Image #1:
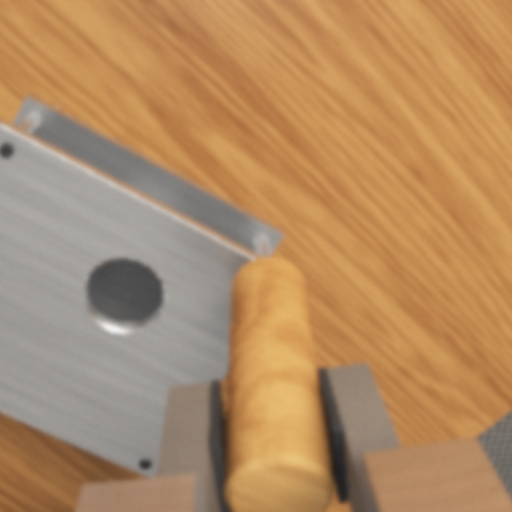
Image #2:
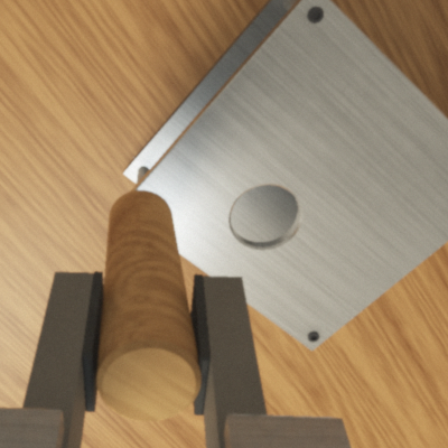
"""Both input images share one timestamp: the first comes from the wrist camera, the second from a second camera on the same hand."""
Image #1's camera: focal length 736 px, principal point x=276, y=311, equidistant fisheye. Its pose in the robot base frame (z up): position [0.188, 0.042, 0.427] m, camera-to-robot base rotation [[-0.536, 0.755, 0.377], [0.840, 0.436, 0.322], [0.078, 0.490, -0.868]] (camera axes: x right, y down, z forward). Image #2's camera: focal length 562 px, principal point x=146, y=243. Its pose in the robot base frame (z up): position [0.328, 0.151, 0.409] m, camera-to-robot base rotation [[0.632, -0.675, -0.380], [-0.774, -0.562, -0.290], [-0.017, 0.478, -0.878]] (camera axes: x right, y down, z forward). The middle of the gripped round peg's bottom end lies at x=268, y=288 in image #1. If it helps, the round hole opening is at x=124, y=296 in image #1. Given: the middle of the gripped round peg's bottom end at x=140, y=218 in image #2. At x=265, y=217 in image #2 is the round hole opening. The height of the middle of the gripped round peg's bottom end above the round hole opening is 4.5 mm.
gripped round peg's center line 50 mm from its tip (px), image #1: x=274, y=398
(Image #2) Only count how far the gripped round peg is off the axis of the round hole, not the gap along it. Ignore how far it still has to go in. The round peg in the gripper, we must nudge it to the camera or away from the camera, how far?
Away from the camera, 9.7 mm.
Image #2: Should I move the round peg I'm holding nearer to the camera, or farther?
I should move it farther.
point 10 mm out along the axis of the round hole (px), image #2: x=270, y=231
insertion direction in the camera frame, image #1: [-0.08, -0.49, 0.87]
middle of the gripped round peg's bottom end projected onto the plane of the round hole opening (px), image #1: x=267, y=280
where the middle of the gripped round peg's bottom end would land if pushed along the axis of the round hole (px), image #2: x=141, y=212
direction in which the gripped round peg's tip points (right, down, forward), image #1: [-0.04, -0.52, 0.85]
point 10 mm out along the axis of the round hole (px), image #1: x=120, y=313
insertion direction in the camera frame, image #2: [0.02, -0.48, 0.88]
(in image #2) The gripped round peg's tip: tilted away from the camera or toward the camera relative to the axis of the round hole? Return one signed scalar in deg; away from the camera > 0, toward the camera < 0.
1
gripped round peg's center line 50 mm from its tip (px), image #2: x=145, y=300
